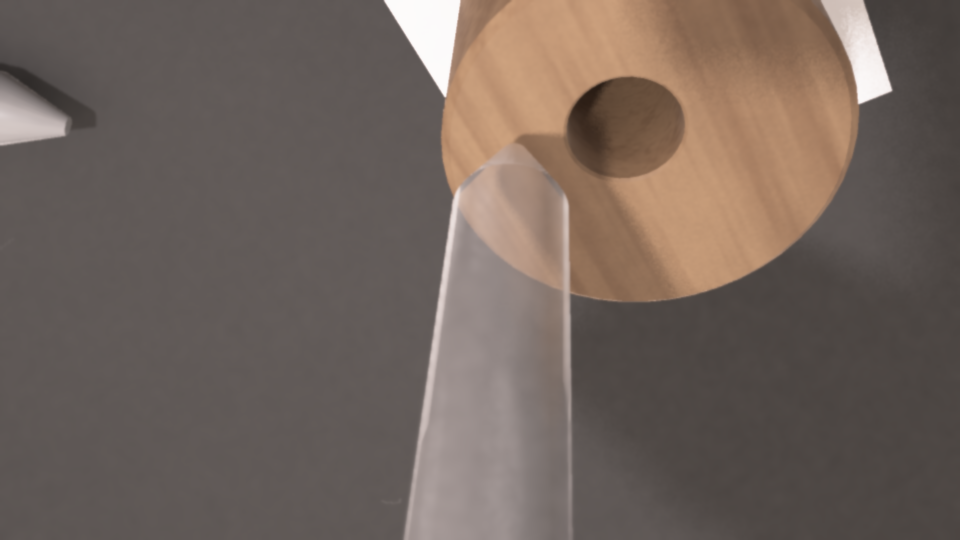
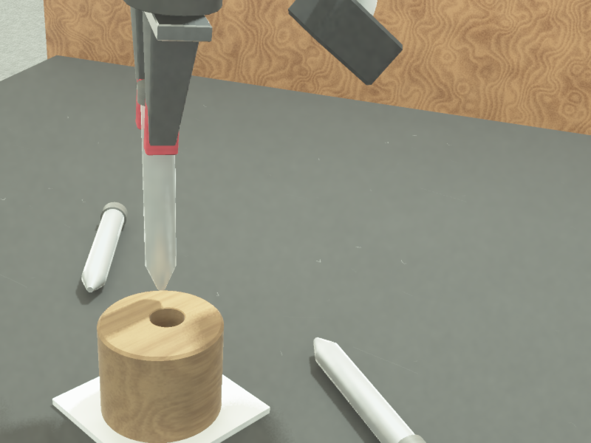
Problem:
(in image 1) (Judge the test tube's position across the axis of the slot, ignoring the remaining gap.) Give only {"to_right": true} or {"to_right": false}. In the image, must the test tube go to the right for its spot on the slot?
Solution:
{"to_right": true}

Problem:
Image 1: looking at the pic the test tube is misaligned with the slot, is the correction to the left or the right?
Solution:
to the right
